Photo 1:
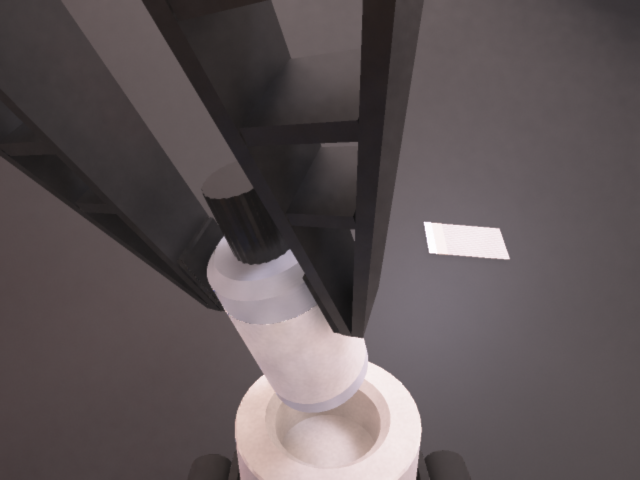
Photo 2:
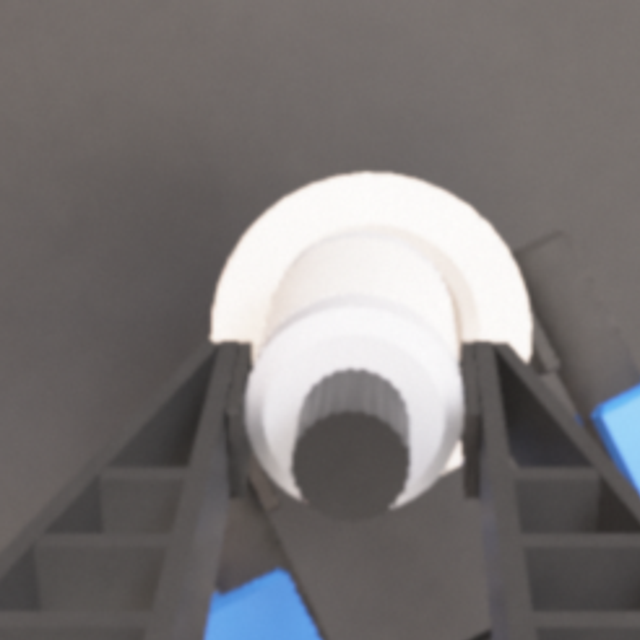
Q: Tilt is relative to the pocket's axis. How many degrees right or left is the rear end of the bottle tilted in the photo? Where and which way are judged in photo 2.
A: 5° left.

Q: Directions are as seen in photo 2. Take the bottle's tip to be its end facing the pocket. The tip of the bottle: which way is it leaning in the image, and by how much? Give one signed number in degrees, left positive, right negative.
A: -5°

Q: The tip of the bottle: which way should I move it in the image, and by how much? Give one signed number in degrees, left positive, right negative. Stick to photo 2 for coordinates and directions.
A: 5°

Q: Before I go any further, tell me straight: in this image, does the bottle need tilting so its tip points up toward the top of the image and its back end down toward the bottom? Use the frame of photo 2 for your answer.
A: No

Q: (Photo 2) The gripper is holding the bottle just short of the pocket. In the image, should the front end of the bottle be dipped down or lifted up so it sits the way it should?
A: down

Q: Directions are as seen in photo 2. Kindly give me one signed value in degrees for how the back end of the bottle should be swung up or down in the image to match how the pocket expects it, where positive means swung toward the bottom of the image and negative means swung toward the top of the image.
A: -21°

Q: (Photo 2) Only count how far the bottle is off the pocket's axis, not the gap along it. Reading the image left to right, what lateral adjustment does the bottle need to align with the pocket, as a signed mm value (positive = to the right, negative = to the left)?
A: +2.1 mm

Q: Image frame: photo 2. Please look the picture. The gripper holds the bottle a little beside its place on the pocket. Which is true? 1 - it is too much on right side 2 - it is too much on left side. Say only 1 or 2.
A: 2

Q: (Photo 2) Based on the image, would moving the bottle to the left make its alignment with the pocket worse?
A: Yes

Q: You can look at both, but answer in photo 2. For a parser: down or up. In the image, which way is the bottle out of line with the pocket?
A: up

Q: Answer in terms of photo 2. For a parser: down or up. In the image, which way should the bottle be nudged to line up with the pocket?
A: down
